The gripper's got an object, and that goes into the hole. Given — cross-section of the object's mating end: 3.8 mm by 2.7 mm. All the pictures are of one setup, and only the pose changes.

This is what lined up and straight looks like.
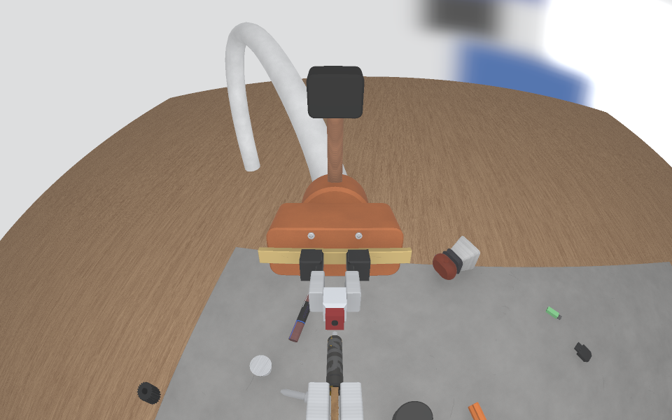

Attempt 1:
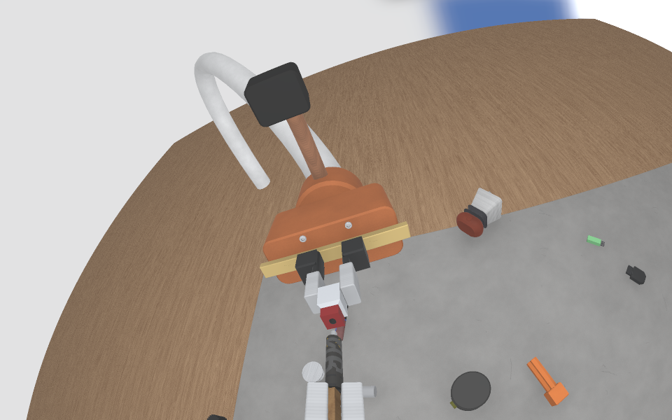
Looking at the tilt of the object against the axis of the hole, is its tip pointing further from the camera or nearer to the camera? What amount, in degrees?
0 degrees
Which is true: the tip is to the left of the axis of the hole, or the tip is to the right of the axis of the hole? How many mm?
0.6 mm right
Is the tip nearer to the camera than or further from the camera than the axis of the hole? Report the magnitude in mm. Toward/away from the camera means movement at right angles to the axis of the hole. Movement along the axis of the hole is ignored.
1.5 mm further
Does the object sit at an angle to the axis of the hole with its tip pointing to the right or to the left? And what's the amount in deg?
0 degrees
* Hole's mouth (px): (332, 321)
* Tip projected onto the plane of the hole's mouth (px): (333, 323)
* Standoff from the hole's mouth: 6.6 mm

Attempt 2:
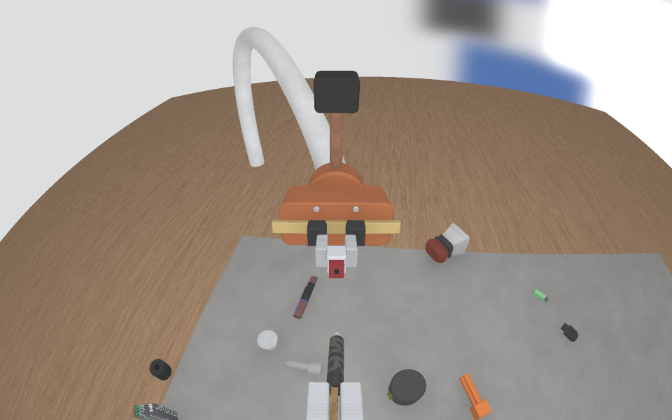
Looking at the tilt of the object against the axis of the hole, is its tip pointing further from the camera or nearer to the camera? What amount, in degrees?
0 degrees
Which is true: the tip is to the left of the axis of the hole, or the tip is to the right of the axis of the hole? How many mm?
0.1 mm right
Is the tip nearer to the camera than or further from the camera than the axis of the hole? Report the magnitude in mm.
1.6 mm further
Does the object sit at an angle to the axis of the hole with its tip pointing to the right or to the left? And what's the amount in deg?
2 degrees right
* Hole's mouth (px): (336, 271)
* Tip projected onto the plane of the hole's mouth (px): (336, 273)
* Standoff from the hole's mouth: 53.5 mm

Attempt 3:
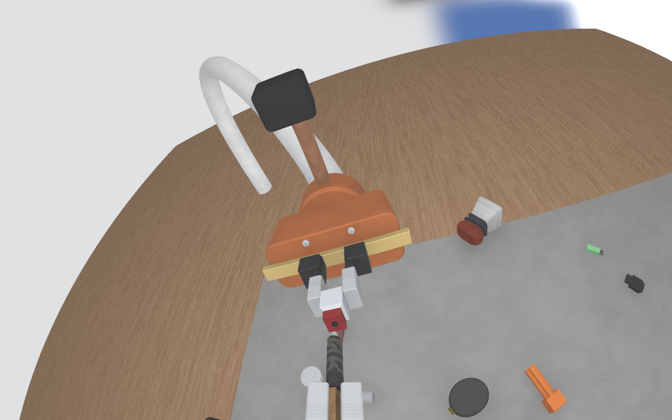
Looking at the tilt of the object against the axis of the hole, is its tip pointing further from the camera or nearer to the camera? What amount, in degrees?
0 degrees
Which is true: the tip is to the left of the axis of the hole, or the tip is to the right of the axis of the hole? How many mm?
0.0 mm
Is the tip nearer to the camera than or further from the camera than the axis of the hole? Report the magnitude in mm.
0.0 mm
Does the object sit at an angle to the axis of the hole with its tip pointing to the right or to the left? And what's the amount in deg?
0 degrees
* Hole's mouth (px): (334, 324)
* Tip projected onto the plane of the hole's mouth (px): (334, 324)
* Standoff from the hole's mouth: 6.9 mm

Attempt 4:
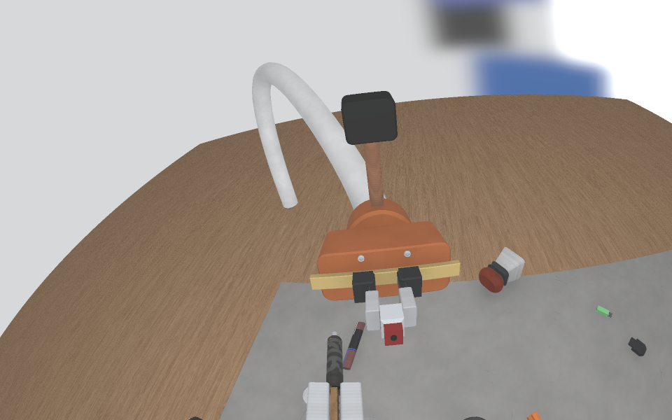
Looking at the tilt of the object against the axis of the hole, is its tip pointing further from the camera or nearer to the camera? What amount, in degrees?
7 degrees nearer
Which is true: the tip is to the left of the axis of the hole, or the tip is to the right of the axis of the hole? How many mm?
30.8 mm left
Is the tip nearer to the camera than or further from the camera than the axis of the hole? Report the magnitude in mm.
7.6 mm nearer
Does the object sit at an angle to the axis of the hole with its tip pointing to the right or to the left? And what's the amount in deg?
5 degrees left
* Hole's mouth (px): (393, 338)
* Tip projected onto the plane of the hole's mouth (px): (335, 328)
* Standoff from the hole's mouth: 4.6 mm
